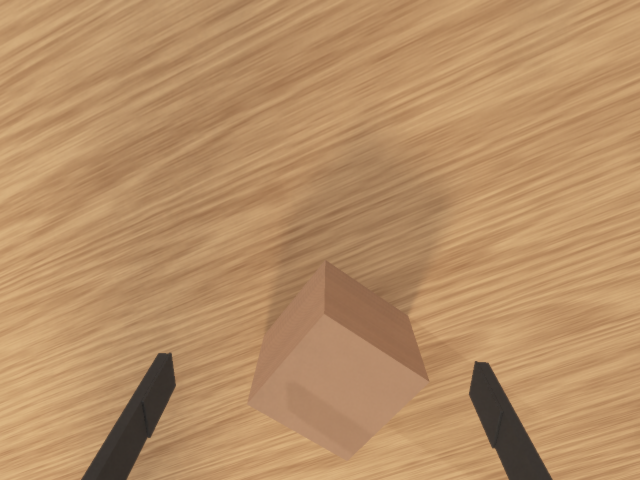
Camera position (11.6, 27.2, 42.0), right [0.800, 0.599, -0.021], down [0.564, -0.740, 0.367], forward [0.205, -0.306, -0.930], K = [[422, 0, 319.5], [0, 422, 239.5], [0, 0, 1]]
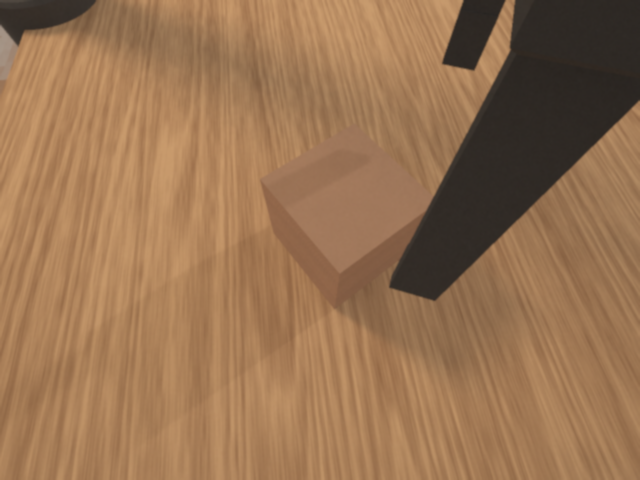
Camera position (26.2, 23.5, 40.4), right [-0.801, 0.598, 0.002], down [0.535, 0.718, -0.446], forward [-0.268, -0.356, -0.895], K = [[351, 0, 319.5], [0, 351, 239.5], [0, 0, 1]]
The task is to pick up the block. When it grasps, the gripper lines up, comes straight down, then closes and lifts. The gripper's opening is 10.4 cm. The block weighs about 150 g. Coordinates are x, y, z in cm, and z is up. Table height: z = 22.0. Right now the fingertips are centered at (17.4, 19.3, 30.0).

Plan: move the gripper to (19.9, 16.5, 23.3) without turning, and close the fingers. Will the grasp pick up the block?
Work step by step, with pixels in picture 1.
Open fingertips: (233, 345) and (430, 351)
Their height above the table: 1.3 cm
Way in: clear.
The fingers overlap it by 4.0 cm from their tips.
Width at the pads: 7.4 cm
Once gripped, the pads press on it about 15° from head-on.
Weight: about 150 g
Center of mass: (335, 355), 0.7 cm horizontally from the middle of where it's gripped
The pads can hold that.
Answer: Yes
